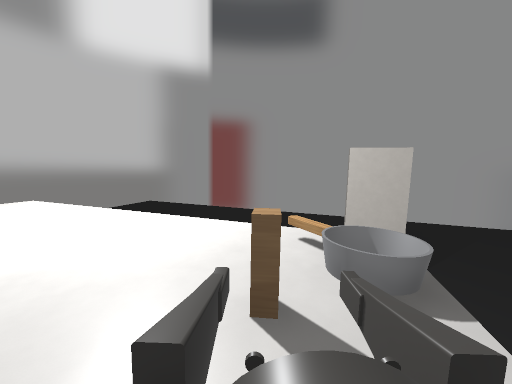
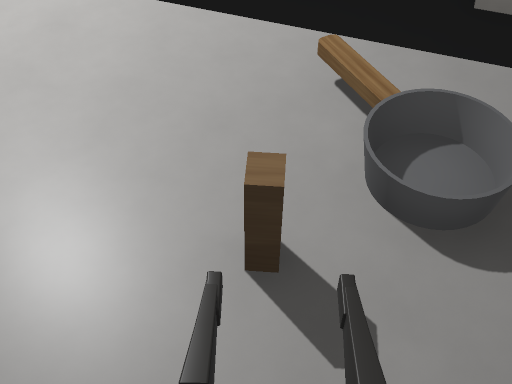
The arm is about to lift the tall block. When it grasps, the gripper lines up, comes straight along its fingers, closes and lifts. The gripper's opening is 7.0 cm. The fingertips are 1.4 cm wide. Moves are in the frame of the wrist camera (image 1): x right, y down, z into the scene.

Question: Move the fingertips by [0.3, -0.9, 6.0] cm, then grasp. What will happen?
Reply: It's held firmly, and lifts cleanly.

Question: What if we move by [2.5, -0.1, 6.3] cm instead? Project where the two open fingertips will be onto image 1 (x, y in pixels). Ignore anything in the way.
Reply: [264, 251] and [340, 253]

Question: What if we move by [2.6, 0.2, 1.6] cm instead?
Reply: [268, 273] and [367, 276]

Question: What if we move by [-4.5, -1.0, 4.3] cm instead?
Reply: [181, 246] and [265, 248]

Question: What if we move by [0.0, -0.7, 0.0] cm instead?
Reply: [229, 268] and [339, 272]
